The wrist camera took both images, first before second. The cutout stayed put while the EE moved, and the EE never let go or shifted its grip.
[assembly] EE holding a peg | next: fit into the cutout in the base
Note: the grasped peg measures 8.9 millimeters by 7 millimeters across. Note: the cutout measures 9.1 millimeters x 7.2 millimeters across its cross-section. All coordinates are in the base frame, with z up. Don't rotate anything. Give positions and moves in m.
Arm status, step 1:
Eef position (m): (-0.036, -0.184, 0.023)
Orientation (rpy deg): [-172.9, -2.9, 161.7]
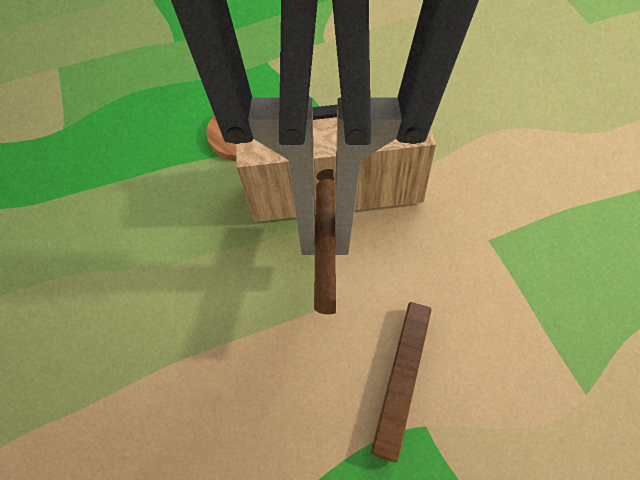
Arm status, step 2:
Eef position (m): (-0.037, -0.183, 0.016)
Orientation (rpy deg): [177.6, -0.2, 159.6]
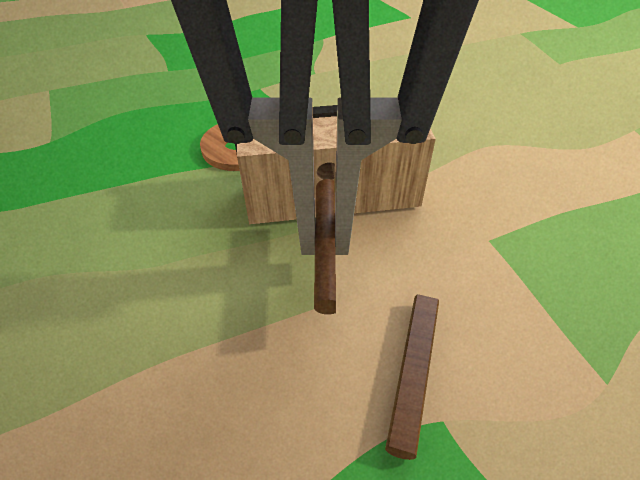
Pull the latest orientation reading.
[177.6, -0.2, 159.6]
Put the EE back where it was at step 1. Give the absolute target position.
(-0.036, -0.184, 0.023)
